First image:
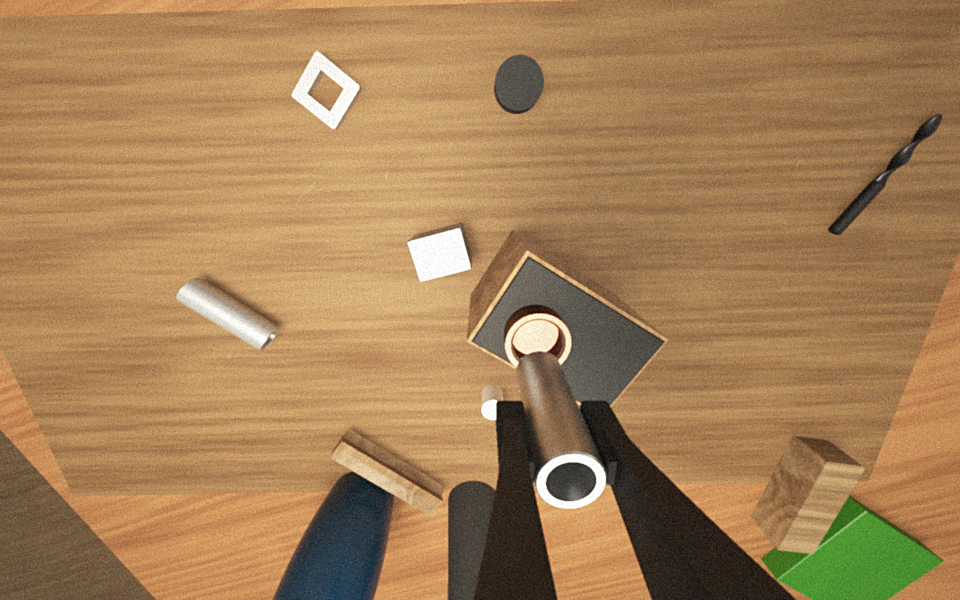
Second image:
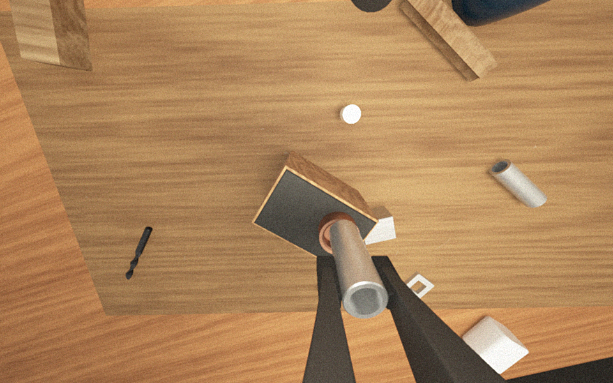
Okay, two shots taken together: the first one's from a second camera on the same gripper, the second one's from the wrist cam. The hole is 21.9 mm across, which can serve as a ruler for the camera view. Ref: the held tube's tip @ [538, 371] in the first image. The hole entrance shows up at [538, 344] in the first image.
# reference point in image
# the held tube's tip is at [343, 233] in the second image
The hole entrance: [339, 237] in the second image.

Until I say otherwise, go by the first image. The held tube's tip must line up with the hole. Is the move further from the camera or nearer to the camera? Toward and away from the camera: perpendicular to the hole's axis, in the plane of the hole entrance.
Nearer
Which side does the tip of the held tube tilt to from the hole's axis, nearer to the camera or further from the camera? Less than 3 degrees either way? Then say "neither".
neither
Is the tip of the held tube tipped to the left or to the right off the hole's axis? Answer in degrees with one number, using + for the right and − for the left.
0
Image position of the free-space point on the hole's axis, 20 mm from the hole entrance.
[546, 367]
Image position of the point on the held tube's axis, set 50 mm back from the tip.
[564, 459]
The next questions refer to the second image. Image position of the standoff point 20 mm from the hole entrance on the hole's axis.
[343, 253]
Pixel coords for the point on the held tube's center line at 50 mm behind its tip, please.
[361, 287]
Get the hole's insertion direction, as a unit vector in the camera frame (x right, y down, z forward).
[0.00, -0.31, 0.95]
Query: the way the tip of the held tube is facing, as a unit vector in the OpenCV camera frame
[-0.01, -0.31, 0.95]
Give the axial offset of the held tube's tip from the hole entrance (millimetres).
9.2 mm
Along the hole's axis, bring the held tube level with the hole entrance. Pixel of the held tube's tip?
[341, 226]
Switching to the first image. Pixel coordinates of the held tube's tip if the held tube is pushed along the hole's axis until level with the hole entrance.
[535, 361]
